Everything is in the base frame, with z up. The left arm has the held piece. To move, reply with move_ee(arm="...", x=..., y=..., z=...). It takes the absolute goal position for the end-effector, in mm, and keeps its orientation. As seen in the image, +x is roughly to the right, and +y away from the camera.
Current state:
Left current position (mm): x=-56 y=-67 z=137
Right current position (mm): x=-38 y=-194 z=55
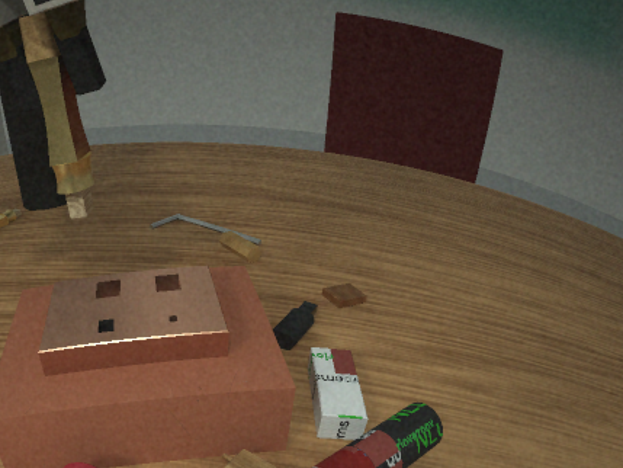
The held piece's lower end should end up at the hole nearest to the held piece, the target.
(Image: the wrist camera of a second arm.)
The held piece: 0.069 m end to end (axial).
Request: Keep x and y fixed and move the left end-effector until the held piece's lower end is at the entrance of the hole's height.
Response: move_ee(arm="left", x=-56, y=-67, z=88)

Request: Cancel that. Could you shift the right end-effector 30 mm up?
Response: move_ee(arm="right", x=-38, y=-194, z=85)
